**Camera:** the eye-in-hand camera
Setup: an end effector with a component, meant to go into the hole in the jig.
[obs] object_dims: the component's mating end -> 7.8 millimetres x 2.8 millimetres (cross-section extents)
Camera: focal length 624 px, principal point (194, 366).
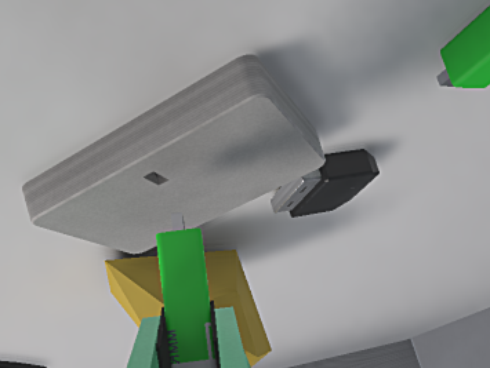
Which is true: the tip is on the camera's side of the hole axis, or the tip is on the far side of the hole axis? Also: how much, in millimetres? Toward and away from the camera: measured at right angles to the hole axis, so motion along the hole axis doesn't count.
Camera's side, 1.0 mm
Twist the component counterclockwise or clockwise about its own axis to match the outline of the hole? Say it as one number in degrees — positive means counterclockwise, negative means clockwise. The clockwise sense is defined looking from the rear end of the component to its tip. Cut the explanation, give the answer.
+23
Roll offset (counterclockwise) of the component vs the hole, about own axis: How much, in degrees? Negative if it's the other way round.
-23
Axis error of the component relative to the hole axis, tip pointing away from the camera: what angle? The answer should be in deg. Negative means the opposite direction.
-4
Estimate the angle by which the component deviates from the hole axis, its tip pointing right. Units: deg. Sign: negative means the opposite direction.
+10
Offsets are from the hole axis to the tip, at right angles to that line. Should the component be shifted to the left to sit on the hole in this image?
Yes
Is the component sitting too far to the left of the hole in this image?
No
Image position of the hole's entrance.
(156, 178)
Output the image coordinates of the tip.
(177, 216)
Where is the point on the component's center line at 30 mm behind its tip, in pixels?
(191, 332)
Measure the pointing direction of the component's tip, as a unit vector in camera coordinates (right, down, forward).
[-0.12, -0.99, 0.06]
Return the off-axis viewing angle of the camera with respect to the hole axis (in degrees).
65°
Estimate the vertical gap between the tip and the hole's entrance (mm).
12.1 mm
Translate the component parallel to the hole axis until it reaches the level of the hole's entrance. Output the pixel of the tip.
(164, 174)
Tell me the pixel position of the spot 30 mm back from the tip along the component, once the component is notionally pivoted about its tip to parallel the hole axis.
(210, 326)
